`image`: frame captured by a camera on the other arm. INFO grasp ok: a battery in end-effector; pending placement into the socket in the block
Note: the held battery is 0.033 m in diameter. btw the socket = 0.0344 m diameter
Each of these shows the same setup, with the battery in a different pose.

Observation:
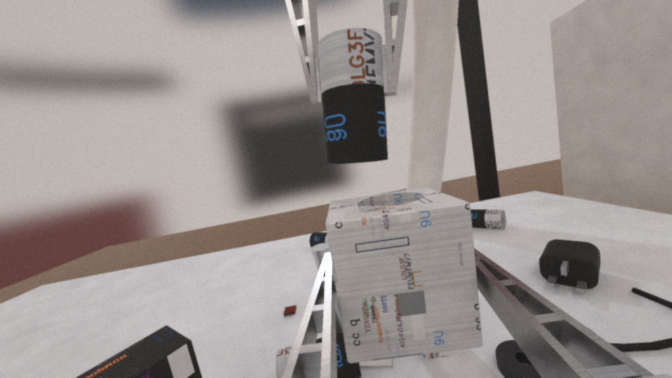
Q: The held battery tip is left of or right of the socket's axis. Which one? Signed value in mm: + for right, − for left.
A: -15
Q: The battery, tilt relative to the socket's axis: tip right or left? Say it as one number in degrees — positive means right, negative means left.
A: -4
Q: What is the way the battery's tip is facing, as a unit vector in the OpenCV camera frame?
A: [0.08, 0.99, 0.13]

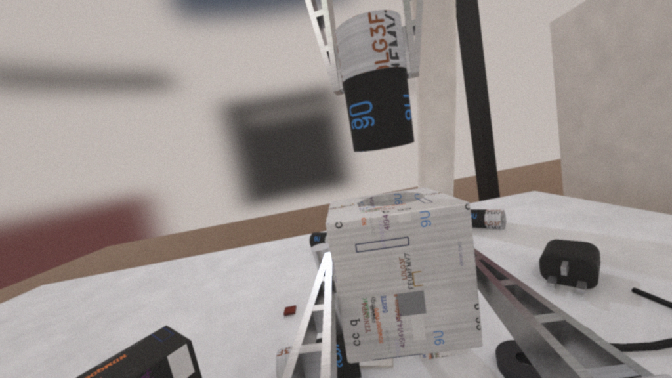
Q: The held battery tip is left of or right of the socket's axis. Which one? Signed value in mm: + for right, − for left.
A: -1
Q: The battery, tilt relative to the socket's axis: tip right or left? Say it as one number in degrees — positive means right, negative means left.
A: 0
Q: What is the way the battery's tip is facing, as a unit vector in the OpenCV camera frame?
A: [0.17, 0.96, 0.20]

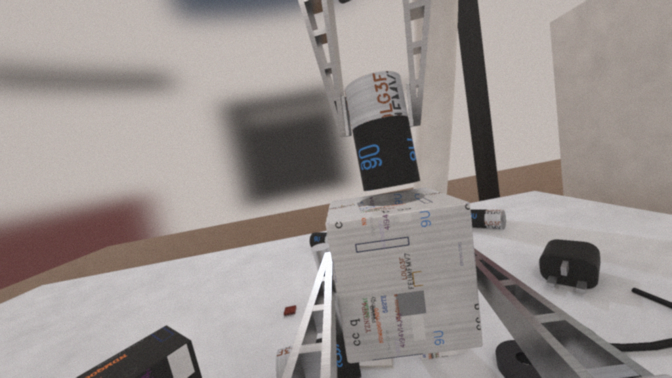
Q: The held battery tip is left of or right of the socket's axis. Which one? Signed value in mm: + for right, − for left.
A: 1
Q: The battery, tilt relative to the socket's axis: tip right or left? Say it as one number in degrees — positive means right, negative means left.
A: 3
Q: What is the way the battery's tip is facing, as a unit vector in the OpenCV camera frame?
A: [0.18, 0.98, -0.01]
